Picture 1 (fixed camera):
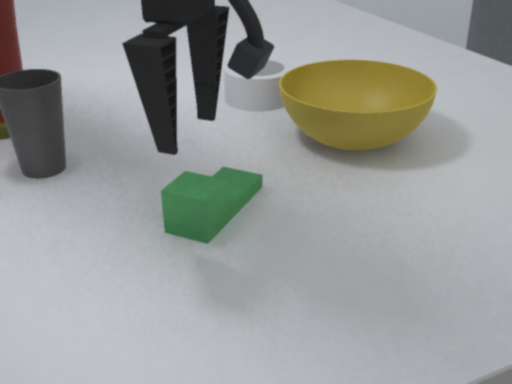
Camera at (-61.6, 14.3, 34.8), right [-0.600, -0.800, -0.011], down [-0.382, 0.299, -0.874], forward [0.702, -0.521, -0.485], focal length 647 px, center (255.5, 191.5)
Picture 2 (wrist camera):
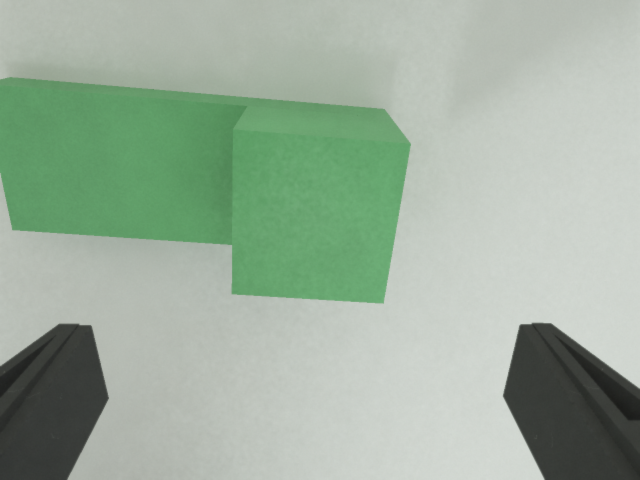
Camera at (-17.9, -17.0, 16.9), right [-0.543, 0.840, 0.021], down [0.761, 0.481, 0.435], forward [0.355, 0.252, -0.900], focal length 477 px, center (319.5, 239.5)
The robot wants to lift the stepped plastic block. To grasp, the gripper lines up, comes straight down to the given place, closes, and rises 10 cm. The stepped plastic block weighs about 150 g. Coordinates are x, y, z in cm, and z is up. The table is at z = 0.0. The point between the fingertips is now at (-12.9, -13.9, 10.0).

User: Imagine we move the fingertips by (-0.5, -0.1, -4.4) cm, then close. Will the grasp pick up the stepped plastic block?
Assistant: No.

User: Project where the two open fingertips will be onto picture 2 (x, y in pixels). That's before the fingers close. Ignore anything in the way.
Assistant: (169, 235) and (454, 236)

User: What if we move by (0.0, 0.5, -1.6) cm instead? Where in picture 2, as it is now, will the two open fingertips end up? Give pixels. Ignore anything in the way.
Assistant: (152, 321) and (497, 320)

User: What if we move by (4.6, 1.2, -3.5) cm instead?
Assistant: (127, 404) and (385, 402)

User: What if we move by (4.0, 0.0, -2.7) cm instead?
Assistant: (84, 395) and (369, 394)
